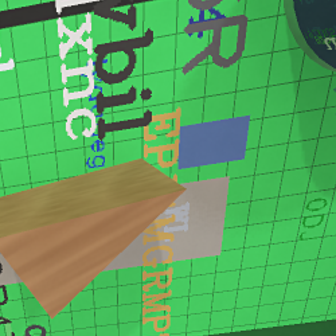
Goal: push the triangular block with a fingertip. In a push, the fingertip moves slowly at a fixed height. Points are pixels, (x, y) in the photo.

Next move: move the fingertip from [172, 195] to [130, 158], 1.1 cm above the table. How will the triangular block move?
It slides, and turns counterclockwise by about 25° (seen from above).
